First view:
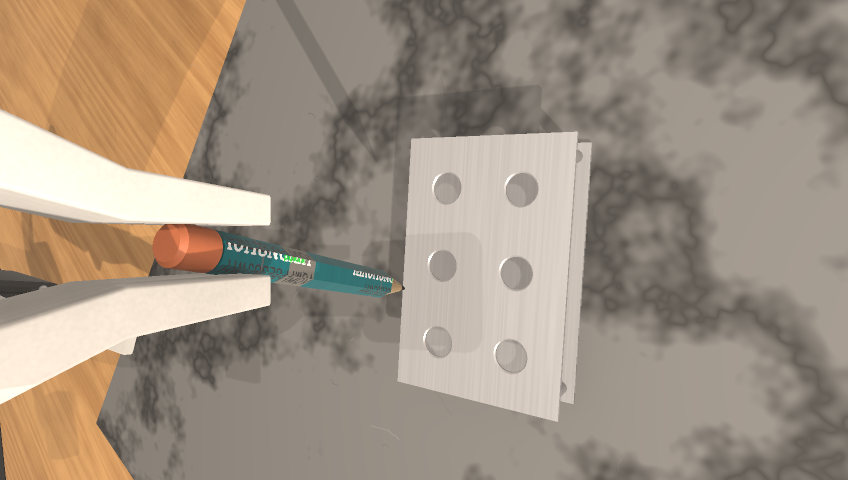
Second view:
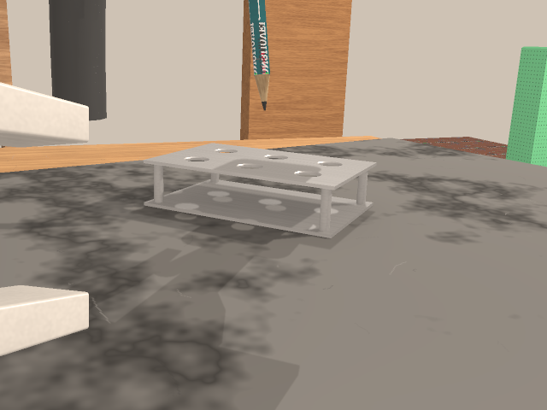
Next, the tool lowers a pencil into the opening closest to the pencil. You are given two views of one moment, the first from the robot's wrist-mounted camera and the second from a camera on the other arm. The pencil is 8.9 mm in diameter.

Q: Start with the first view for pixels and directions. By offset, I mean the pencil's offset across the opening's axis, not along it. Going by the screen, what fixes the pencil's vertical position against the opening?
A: Bring it higher
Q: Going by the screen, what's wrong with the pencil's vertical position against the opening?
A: It's low
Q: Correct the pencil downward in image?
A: No
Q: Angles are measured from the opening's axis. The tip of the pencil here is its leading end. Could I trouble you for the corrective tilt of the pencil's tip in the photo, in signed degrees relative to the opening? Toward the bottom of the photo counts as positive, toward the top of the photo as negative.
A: -9°
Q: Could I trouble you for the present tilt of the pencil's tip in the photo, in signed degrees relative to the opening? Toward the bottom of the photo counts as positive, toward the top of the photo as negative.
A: +9°
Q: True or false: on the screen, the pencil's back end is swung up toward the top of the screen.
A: True
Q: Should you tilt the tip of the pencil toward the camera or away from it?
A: toward
